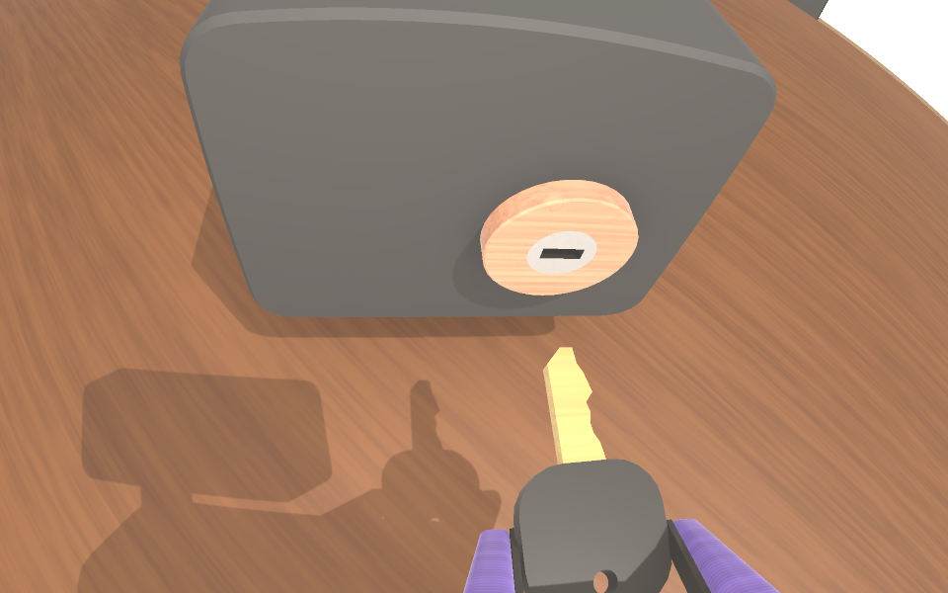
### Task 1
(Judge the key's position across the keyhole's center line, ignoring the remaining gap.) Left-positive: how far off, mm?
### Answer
3.4 mm
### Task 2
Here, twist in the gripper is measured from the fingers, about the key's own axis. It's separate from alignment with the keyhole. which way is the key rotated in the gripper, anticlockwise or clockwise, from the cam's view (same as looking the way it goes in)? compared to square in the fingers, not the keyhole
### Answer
clockwise
